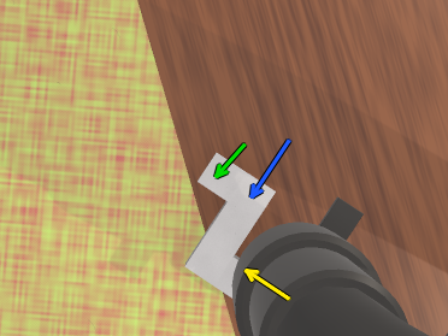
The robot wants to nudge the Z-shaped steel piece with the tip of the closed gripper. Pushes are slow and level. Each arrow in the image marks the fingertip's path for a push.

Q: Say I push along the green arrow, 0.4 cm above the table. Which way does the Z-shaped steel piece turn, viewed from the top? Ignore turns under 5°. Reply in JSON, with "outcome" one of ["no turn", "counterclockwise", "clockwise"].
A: {"outcome": "counterclockwise"}
